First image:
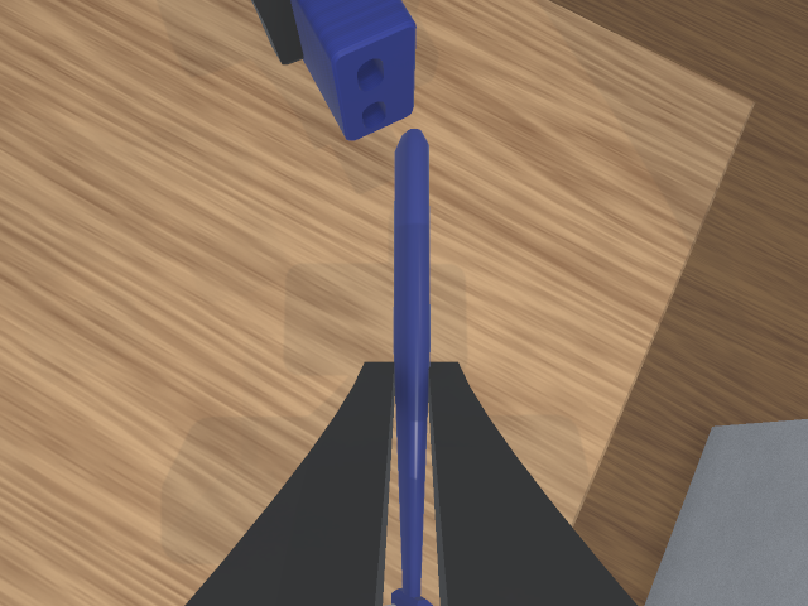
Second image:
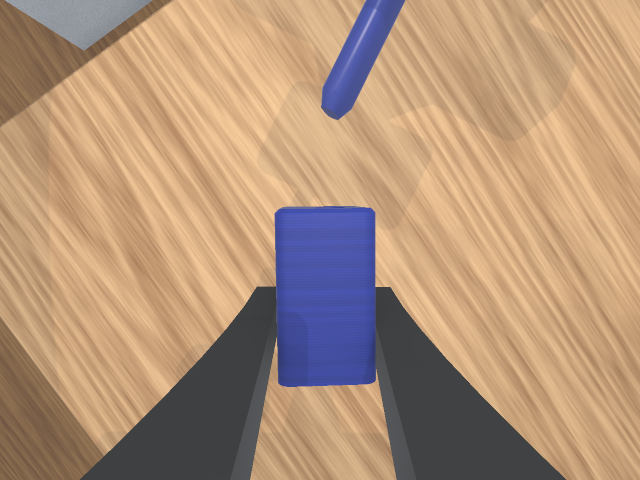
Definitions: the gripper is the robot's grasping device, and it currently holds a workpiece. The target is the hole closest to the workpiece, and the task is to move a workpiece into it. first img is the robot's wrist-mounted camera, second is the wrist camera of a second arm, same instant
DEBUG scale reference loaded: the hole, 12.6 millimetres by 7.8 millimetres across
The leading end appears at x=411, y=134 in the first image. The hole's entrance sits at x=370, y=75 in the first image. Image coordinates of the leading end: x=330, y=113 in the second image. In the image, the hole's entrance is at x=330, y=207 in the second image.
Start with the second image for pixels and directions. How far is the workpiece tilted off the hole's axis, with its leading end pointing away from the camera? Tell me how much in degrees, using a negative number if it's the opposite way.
-6

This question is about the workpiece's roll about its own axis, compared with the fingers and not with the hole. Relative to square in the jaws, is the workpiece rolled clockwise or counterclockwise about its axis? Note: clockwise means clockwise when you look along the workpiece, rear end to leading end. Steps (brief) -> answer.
Across its leading end, its midline runs from x=323, y=111 to x=336, y=115
Square in the fingers, that would run from x=323, y=109 to x=336, y=116
So it's rolled about 30° clockwise
Final answer: clockwise

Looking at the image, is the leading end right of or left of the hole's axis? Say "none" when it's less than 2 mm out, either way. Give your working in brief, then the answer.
Leading end at x=330, y=113, hole at x=330, y=207
Gap along the axis ≈ 23.3 mm
Pushed straight in, it lands at x=331, y=207
Its miss has a component of 0.3 px right
Scale that way ≈ 3.9 px/mm
Offset = 0.3 / 3.9 = 0.1 mm
Final answer: none

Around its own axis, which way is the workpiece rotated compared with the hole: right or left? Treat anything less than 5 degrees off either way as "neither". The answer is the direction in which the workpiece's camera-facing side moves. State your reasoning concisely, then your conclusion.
Across its leading end, its midline runs from x=323, y=111 to x=336, y=115
Matched to the hole, that would run from x=323, y=109 to x=336, y=116
So it's rolled about 28° left
Final answer: left

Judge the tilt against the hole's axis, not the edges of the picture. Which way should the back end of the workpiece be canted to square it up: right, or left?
It should be canted left.

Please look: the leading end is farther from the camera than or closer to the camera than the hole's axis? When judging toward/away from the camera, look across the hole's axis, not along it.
closer

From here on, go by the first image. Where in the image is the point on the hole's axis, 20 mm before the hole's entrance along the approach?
x=404, y=134

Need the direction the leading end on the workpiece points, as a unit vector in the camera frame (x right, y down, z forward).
[0.00, -0.98, 0.19]

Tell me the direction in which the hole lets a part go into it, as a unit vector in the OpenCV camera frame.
[-0.46, -0.86, 0.22]

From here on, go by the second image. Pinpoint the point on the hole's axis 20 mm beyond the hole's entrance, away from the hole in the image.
x=330, y=129

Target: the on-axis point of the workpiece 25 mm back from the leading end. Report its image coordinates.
x=374, y=23

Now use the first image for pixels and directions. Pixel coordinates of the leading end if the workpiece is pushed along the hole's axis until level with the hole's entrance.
x=370, y=63
